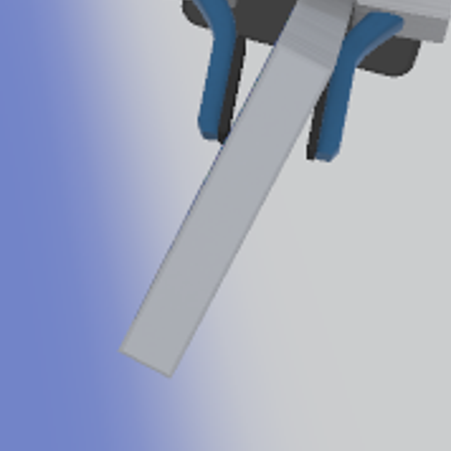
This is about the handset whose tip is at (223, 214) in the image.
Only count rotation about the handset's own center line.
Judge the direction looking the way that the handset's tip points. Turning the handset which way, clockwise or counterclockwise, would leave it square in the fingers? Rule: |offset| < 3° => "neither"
clockwise
